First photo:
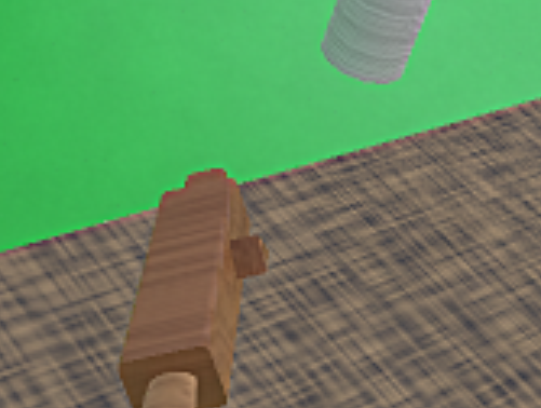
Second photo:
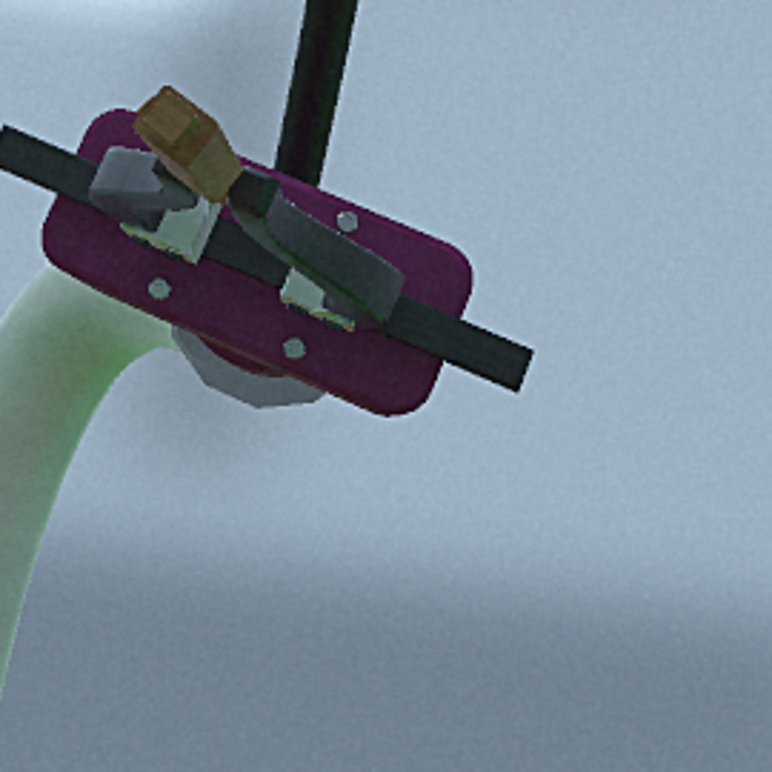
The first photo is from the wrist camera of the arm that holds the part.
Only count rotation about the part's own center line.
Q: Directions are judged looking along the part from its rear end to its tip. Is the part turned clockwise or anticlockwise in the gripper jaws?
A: Anticlockwise
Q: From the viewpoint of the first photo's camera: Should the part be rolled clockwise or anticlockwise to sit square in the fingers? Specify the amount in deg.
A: Clockwise, 14.7°
